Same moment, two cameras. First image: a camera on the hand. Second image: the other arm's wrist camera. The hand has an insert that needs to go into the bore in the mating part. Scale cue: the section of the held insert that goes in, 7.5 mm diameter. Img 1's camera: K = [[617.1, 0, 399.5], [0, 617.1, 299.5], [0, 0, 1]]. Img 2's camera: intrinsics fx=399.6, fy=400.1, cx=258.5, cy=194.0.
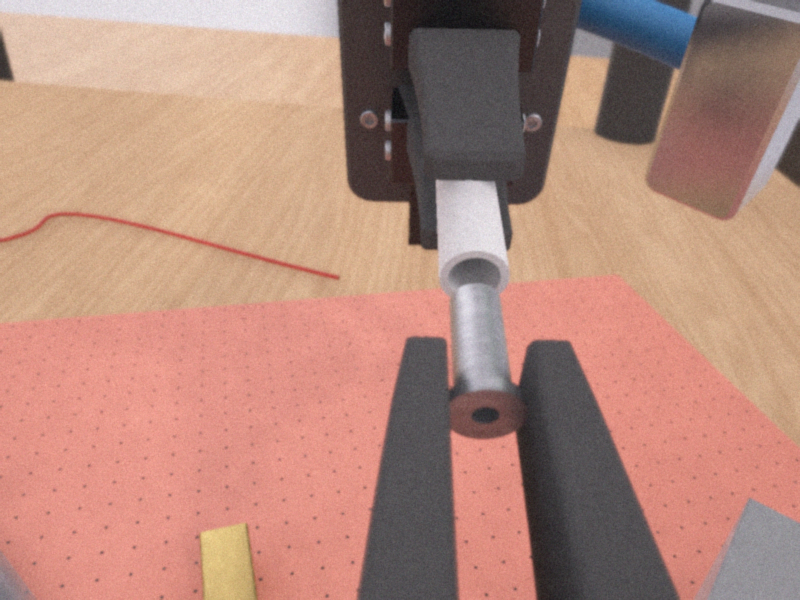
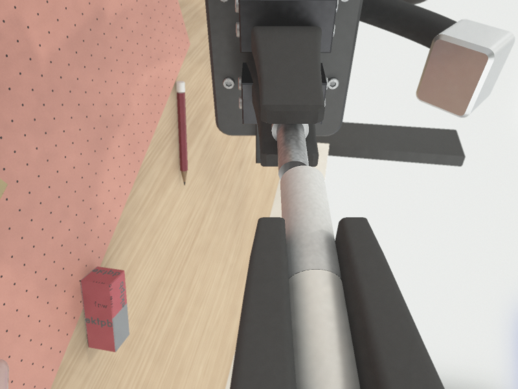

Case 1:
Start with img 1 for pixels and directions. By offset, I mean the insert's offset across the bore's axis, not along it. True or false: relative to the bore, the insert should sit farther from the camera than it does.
False
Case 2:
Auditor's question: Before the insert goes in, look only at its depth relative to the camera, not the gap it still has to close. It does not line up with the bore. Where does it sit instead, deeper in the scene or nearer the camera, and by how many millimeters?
Deeper in the scene, 1.7 mm
